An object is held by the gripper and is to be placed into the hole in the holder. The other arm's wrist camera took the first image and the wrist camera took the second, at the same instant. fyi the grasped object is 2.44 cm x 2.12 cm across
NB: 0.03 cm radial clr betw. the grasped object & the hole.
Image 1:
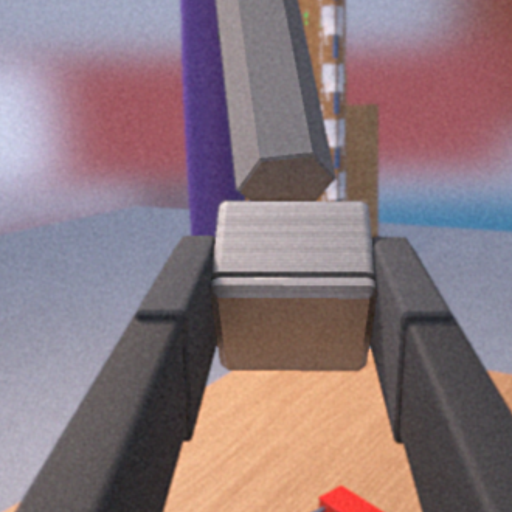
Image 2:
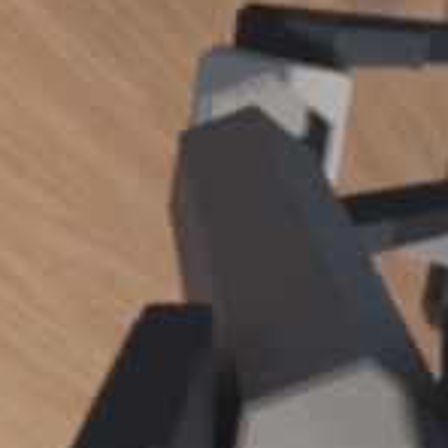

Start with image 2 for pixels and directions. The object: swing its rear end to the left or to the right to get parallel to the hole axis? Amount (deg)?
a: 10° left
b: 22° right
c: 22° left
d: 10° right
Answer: a

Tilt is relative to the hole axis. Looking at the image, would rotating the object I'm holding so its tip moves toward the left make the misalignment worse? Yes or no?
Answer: Yes
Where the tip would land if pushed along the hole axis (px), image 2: [248, 157]

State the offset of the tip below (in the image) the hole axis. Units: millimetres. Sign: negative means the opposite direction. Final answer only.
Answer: 1.3
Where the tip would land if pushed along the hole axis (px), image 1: [286, 253]
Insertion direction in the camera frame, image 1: [-0.02, 0.73, -0.68]
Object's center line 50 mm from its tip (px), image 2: [284, 308]
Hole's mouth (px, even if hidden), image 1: [293, 246]
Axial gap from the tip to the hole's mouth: 22.7 mm
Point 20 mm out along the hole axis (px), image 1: [293, 186]
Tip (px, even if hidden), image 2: [239, 177]
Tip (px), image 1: [287, 186]

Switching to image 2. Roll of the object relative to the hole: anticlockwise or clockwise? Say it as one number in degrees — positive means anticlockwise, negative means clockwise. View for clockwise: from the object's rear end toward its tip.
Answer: -1
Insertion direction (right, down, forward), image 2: [0.05, -0.31, 0.95]

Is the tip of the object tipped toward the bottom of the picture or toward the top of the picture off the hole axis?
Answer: Up

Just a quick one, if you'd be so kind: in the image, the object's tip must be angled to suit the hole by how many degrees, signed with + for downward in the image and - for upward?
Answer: +9°
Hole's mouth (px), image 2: [262, 150]

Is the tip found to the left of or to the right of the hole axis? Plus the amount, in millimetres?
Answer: Left, 2.5 mm
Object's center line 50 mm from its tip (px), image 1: [264, 47]

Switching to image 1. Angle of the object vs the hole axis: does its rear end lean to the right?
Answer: No

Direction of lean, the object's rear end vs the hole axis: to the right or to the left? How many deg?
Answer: Left, 8°
